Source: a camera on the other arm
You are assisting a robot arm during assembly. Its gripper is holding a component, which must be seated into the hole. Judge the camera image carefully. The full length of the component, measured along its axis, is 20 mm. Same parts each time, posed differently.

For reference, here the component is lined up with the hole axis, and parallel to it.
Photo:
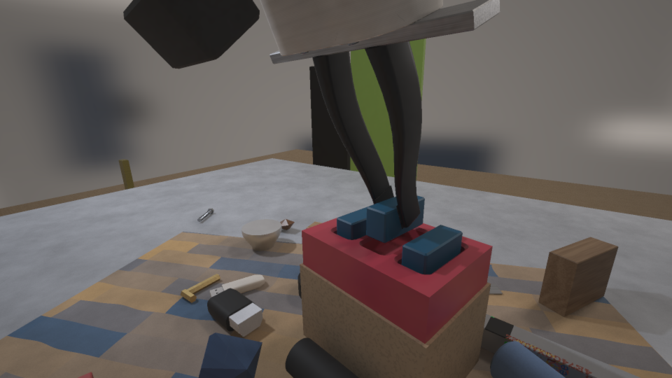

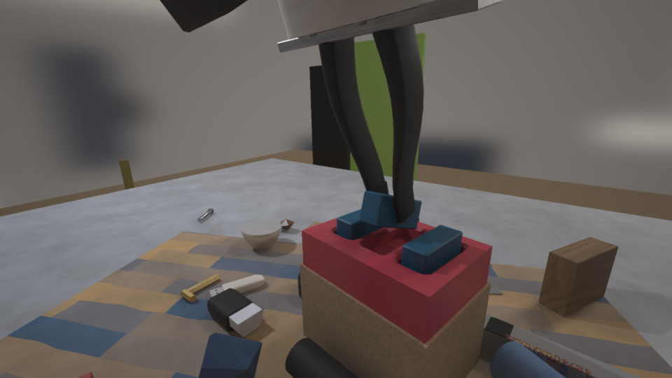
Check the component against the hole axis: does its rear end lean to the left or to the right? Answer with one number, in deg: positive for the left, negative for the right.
-8.4
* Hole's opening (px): (395, 237)
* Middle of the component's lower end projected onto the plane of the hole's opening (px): (388, 238)
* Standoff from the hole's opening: 9.8 mm

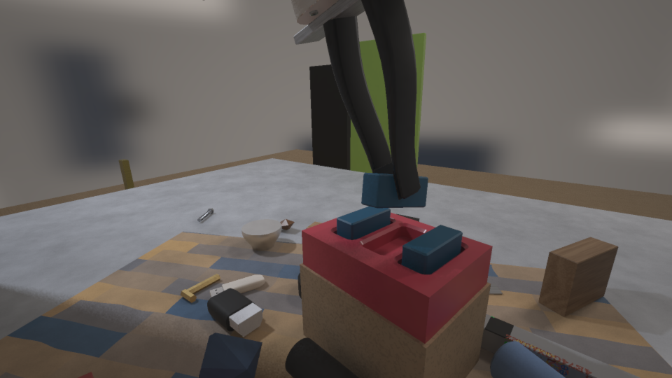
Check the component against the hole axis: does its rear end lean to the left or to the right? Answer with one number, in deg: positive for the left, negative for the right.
-2.3
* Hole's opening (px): (395, 237)
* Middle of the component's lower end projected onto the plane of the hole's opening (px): (392, 239)
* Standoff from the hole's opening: 24.3 mm

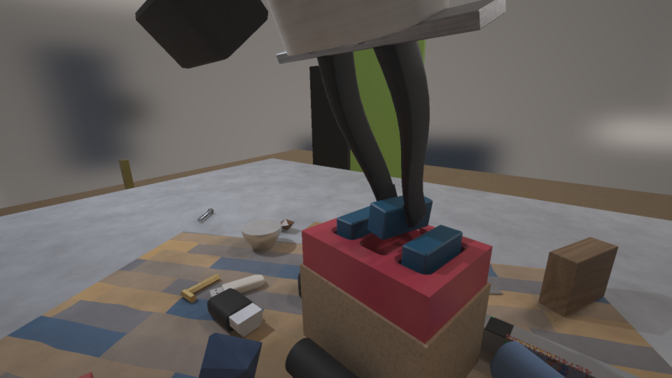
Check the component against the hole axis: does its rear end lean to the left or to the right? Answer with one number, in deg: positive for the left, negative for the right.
-5.2
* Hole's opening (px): (395, 237)
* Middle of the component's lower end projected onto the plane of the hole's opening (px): (397, 235)
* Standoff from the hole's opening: 5.9 mm

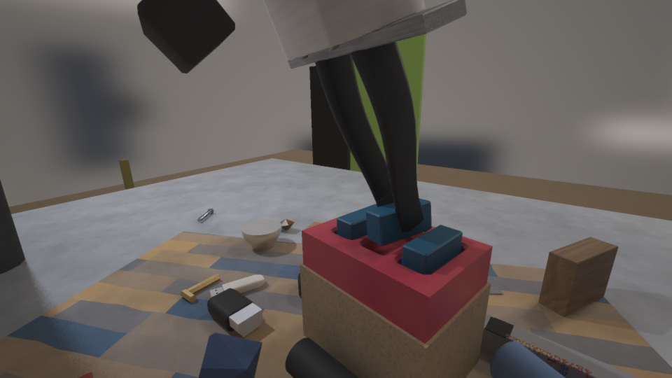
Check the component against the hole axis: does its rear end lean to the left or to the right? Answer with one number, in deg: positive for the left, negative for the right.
5.9
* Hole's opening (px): (395, 237)
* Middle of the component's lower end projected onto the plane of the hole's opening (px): (400, 239)
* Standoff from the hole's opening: 3.5 mm
